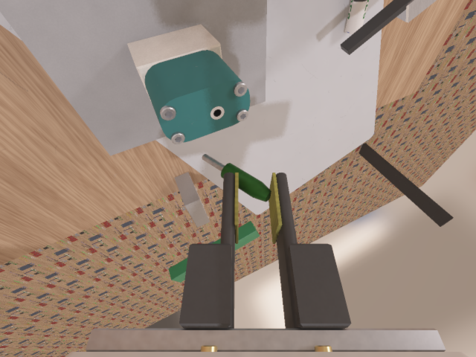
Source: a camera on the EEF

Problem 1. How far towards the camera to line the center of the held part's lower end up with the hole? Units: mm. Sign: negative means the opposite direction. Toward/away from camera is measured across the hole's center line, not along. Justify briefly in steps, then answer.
Tip at (203, 156), hole at (217, 113)
Gap along the axis ≈ 0.8 mm
Pushed straight in, it lands at (203, 155)
Its miss has a component of 29.9 px further from the camera
Scale that way ≈ 1.37 px/mm
Offset = 29.9 / 1.37 = 21.8 mm
So: 21.8

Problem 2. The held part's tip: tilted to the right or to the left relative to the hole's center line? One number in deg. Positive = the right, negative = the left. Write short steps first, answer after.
Tip at (203, 156)
30 mm back along its center line: (243, 180)
If it were straight, that would be at (222, 194)
The difference has a component of 24.2 px to the right
At about 1.91 px/mm, that's 24.2 / 1.91 = 12.7 mm
Its tail end leans asin(12.7 / 30) = 25° that way, so its tip points to the left
So: -25

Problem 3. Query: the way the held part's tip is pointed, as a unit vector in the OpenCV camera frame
[-0.77, -0.48, 0.43]

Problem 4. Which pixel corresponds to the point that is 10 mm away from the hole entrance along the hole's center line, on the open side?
(224, 124)

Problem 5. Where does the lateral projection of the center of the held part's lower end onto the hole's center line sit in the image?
(217, 113)
